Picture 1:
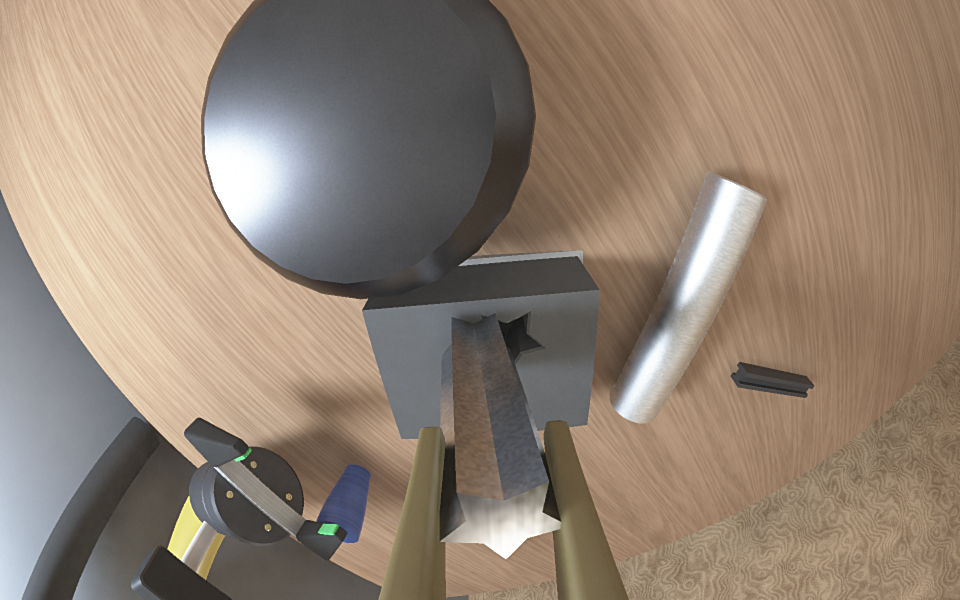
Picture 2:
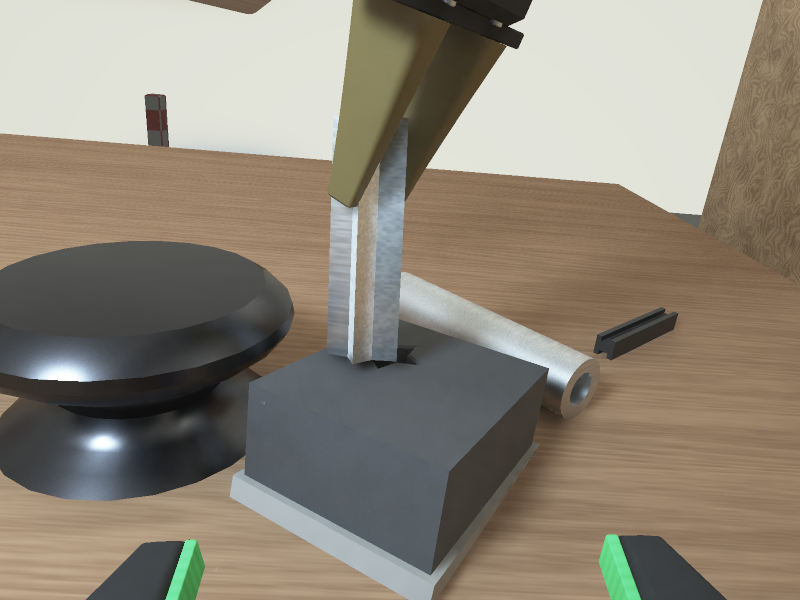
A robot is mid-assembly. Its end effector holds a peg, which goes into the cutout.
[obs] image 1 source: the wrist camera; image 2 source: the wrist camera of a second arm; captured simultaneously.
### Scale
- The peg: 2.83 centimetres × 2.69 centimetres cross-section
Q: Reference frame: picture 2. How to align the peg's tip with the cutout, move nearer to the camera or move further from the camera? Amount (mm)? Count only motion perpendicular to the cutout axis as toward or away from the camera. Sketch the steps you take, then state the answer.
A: Picture 2: tip at (364, 354), cutout at (387, 352)
Picture 1: tip at (475, 342), cutout at (508, 341)
Let g be the gap along the axis, d the offset away from picture 2's camera, and s the offset to the right in picture 2
s ≈ -9.1 mm
In picture 2 it looks -1.8 mm out along the axis: 0.92 g + 0.4 d + 0.01 s = -1.8
In picture 1 it looks -13.2 mm across the axis (right is positive): 0.89 d + 0.46 s = -13.2
Solving: g = 2.5 mm, d = -10.1 mm
So: Further, 10.1 mm

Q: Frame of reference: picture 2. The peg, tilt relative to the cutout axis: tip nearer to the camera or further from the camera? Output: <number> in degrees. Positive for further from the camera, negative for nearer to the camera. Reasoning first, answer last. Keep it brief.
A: Tip at (364, 354)
50 mm back along its center line: (369, 226)
If it were straight, that would be at (379, 229)
The difference has a component of 3.9 px further from the camera
At about 0.55 px/mm, that's 3.9 / 0.55 = 7.1 mm
Its tail end leans asin(7.1 / 50) = 8° that way, so its tip points nearer to the camera
So: -8

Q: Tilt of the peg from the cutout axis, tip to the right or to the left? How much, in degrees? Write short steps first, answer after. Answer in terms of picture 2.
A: Tip at (364, 354)
50 mm back along its center line: (369, 226)
If it were straight, that would be at (379, 229)
The difference has a component of 10.5 px to the left
At about 2.69 px/mm, that's 10.5 / 2.69 = 3.9 mm
Its tail end leans asin(3.9 / 50) = 4° that way, so its tip points to the right
So: Right, 4 degrees
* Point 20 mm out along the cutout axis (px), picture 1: (511, 371)
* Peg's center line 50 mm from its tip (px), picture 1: (486, 416)
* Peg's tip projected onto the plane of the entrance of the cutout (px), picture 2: (364, 360)
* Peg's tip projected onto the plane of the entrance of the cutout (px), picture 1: (475, 338)
